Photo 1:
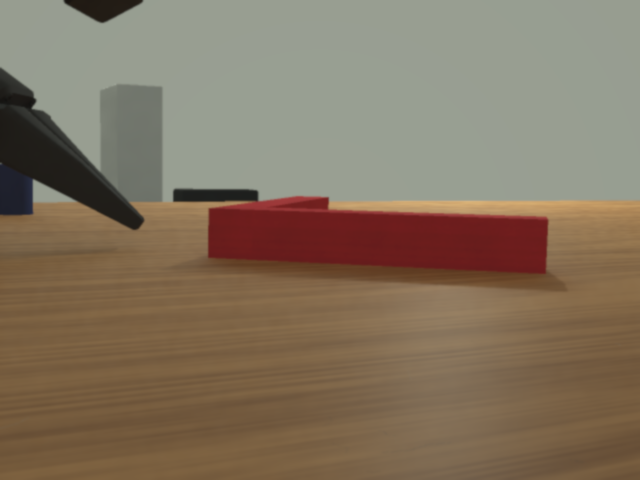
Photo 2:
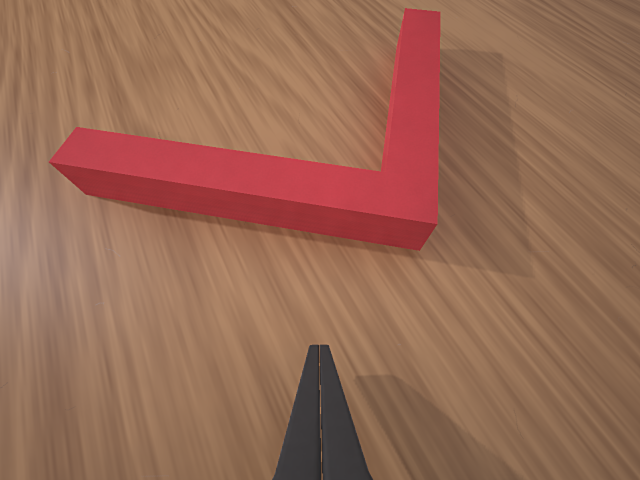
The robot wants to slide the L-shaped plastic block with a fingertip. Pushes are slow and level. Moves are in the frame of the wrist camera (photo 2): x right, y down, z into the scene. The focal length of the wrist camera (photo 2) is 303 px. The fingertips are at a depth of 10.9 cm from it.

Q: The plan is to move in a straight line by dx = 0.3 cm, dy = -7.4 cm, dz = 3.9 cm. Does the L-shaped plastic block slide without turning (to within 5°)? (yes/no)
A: yes

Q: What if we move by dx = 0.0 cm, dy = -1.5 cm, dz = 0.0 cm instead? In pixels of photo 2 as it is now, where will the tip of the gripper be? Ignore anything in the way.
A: (319, 307)
